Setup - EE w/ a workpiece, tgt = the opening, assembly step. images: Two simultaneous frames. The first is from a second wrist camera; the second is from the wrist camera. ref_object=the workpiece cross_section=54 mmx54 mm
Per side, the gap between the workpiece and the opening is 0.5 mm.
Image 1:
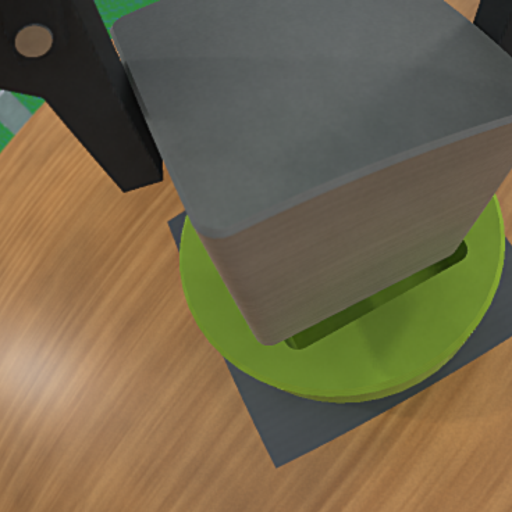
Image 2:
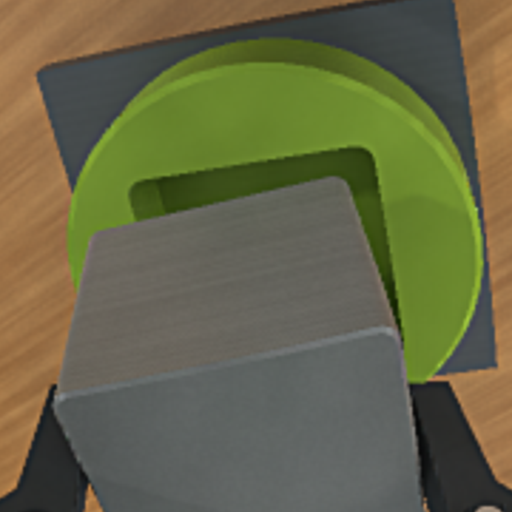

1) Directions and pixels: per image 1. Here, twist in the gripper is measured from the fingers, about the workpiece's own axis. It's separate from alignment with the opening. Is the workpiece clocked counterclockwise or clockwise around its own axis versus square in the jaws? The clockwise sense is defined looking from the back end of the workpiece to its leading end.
Counterclockwise
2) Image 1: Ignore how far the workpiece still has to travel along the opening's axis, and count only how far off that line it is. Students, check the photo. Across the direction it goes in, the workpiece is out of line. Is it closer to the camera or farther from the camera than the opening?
Closer
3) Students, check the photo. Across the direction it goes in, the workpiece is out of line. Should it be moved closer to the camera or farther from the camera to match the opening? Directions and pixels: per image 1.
Farther
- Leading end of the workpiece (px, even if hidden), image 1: [313, 207]
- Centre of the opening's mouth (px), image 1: [335, 222]
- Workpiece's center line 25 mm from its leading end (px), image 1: [312, 143]
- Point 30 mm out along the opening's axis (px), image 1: [315, 157]
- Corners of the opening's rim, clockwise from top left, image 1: [215, 202], [368, 121], [473, 253], [291, 355]
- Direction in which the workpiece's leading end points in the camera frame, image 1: [0.00, 0.25, 0.97]
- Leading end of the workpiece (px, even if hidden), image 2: [244, 311]
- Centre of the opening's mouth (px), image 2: [270, 275]
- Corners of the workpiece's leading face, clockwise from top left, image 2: [89, 234], [342, 175], [380, 376], [160, 423]
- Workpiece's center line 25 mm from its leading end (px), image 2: [249, 384]
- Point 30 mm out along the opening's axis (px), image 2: [254, 349]
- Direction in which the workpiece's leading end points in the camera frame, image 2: [0.00, -0.45, 0.89]
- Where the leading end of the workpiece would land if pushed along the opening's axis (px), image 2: [251, 280]
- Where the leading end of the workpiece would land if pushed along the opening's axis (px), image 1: [322, 232]
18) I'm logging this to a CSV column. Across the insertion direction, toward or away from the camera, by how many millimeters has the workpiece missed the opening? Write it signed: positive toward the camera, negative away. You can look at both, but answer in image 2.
-2
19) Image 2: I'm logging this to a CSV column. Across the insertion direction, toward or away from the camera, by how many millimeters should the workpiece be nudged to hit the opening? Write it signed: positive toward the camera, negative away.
2
